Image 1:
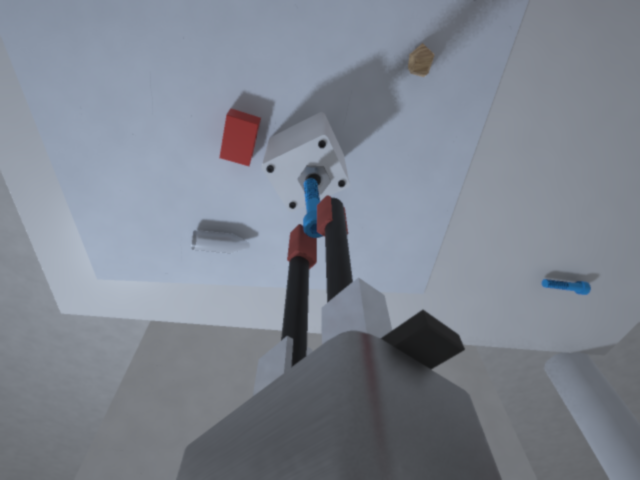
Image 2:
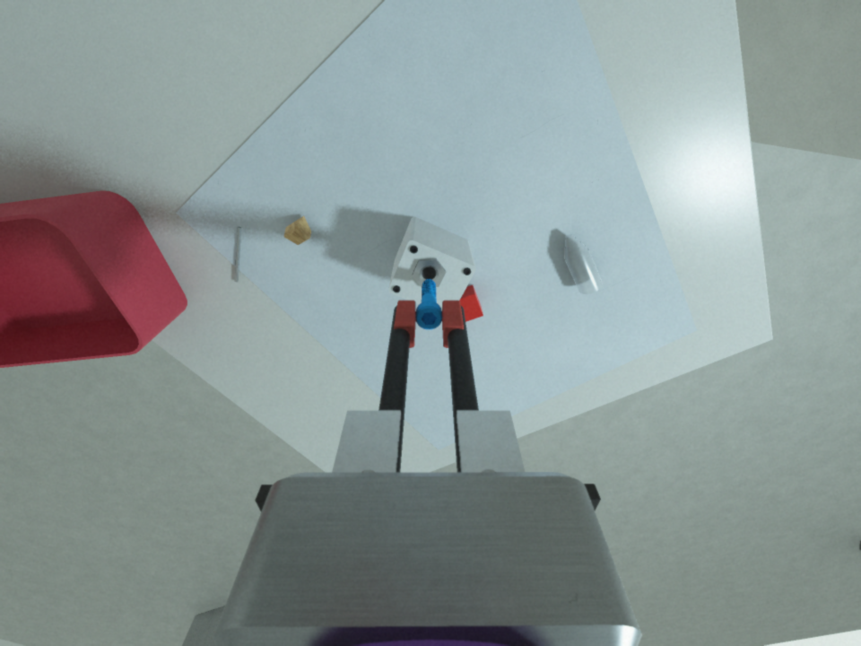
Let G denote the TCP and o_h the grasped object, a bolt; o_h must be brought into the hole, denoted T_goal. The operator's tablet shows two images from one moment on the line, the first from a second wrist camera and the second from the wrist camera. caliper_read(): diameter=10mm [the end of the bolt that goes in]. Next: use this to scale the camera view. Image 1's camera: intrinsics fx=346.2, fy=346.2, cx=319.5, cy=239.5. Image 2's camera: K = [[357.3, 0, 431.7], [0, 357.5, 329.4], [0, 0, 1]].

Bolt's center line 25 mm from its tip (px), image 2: (428, 299)
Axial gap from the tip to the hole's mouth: 9.8 mm
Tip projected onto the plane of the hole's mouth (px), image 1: (310, 178)
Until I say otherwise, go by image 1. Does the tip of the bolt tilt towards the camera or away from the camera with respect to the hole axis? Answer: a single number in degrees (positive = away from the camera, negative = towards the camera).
-4
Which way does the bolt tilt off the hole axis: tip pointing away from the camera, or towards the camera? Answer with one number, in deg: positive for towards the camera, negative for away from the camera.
4
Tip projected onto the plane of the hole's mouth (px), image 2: (428, 279)
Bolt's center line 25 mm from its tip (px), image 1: (313, 203)
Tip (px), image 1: (310, 184)
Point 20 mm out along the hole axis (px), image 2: (428, 287)
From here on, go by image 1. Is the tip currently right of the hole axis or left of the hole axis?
Left
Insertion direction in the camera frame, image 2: [-0.01, -0.56, 0.83]
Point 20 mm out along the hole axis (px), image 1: (314, 194)
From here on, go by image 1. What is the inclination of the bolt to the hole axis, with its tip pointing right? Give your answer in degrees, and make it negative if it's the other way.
-4
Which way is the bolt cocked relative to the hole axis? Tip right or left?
Left
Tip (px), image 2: (428, 285)
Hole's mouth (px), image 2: (428, 274)
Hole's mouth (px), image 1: (314, 181)
